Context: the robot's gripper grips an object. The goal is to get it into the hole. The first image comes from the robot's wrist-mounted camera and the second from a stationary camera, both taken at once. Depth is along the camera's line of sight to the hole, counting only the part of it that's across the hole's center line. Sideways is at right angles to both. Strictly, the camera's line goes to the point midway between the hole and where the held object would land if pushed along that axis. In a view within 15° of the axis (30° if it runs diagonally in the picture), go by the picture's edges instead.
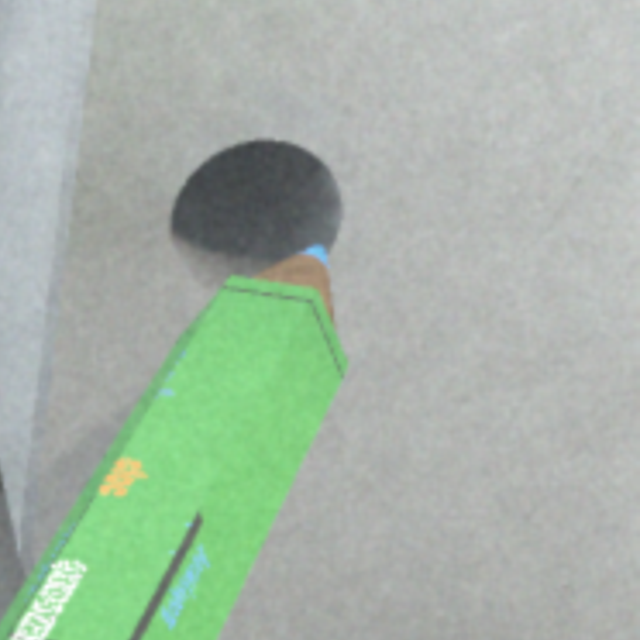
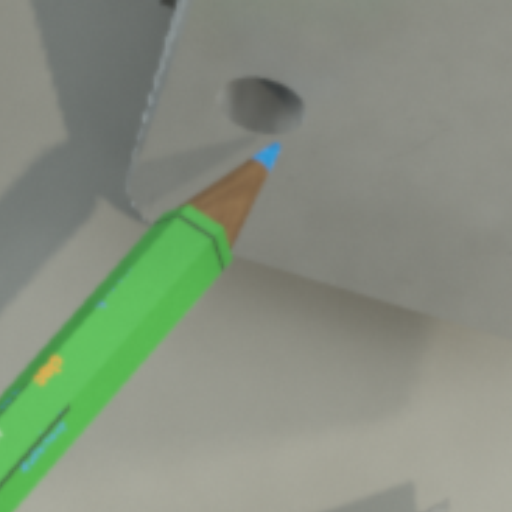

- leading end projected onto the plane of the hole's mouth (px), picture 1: (302, 223)

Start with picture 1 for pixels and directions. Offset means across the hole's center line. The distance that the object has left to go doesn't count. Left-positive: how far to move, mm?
2.4 mm

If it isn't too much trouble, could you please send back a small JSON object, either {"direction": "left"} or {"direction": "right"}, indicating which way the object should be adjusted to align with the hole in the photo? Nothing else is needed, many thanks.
{"direction": "left"}
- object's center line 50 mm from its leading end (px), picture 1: (130, 589)

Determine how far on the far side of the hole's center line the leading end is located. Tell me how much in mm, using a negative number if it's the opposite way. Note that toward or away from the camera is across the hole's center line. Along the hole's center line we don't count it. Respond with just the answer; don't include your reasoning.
1.6

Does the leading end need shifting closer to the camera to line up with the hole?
yes
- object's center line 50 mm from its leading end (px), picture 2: (37, 418)

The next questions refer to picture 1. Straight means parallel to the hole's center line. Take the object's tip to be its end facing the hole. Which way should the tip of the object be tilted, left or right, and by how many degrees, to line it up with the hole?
Left, 17 degrees

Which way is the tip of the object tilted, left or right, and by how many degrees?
Right, 17 degrees
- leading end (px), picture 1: (317, 253)
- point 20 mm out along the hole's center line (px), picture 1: (316, 349)
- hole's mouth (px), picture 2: (261, 106)
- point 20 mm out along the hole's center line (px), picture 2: (226, 238)

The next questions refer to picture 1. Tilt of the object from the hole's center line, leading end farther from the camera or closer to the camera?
farther

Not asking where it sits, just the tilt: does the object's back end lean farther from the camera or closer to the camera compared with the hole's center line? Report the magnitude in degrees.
closer, 12°
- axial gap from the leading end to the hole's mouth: 4.9 mm
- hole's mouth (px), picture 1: (255, 220)
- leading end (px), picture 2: (277, 145)
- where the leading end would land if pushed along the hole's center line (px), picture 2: (285, 114)
